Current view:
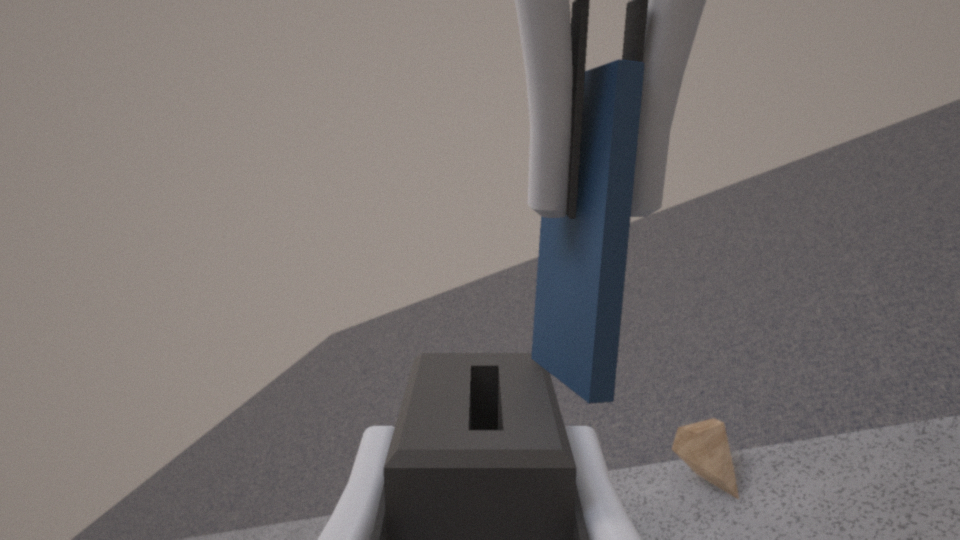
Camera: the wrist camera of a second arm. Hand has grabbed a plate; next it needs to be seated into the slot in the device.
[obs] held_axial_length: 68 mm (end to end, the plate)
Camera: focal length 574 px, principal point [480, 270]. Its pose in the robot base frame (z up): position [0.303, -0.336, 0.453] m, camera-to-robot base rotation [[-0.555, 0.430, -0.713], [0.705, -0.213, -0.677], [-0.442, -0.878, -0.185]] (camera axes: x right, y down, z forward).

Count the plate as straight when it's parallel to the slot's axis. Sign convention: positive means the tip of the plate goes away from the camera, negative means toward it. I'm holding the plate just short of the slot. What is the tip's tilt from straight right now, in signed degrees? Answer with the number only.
-6
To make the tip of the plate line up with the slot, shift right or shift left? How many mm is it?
left, 18.6 mm
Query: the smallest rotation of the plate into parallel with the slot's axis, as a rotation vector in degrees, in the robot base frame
[-1, 6, -3]
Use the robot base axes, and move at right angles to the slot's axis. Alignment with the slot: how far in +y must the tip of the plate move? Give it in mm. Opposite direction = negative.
-10.9
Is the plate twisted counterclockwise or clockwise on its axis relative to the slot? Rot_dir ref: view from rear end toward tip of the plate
counterclockwise
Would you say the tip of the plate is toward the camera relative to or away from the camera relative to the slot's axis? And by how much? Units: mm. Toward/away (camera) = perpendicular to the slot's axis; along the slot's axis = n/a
away, 6.0 mm
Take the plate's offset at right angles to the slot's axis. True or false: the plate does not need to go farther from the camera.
True
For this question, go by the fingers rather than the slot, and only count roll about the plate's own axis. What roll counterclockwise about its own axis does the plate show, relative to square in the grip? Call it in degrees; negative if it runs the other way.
15
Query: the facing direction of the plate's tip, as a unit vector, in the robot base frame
[0.35, -0.35, -0.87]
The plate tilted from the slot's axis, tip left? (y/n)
yes
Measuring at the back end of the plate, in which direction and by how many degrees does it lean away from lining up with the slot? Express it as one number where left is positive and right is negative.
-3°
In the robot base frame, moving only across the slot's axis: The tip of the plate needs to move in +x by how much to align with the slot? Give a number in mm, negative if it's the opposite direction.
14.0
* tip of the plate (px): [568, 378]
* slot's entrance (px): [485, 394]
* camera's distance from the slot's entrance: 13.1 cm
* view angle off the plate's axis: 72°
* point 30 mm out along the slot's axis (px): [485, 263]
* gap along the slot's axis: 1.7 mm
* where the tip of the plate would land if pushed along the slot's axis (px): [567, 385]
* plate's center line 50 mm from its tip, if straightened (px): [577, 157]
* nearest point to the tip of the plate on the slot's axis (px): [485, 386]
